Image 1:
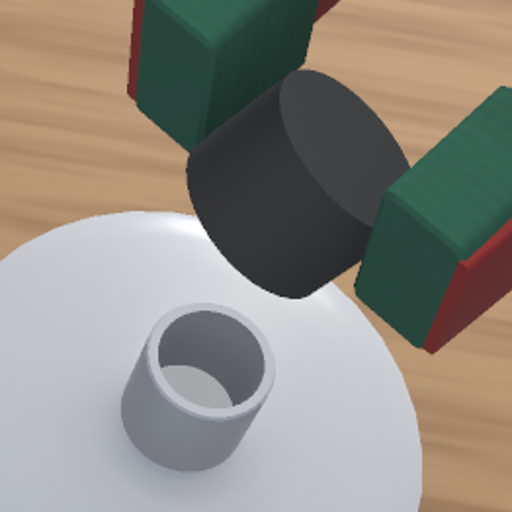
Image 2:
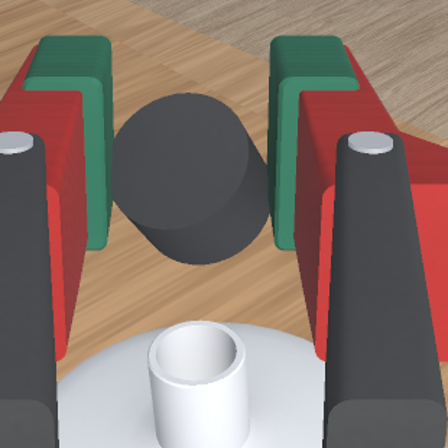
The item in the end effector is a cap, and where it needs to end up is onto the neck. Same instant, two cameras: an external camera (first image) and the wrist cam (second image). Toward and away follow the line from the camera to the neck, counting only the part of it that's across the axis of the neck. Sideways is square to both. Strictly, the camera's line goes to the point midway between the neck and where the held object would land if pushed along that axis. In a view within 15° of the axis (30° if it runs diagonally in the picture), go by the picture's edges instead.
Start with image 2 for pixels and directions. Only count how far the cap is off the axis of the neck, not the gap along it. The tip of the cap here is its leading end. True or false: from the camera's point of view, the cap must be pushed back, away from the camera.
True
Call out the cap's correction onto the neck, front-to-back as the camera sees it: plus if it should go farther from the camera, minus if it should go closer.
+0.8 mm
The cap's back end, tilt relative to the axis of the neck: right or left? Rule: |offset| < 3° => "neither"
Left
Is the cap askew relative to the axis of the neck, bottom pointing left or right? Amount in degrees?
Right, 15°
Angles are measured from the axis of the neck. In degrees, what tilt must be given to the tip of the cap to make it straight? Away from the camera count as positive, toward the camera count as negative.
-31°
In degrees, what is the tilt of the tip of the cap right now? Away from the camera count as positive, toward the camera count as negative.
+31°
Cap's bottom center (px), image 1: (253, 218)
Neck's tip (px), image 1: (211, 359)
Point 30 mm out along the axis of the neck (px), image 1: (273, 240)
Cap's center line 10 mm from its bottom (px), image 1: (322, 169)
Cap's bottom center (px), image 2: (206, 199)
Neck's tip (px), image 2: (196, 351)
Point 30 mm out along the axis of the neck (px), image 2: (182, 193)
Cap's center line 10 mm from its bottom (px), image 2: (185, 171)
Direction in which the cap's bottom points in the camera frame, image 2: [0.30, 0.46, 0.84]
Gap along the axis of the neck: 29.2 mm
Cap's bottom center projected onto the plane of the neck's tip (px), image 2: (217, 353)
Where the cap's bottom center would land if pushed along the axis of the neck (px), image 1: (194, 335)
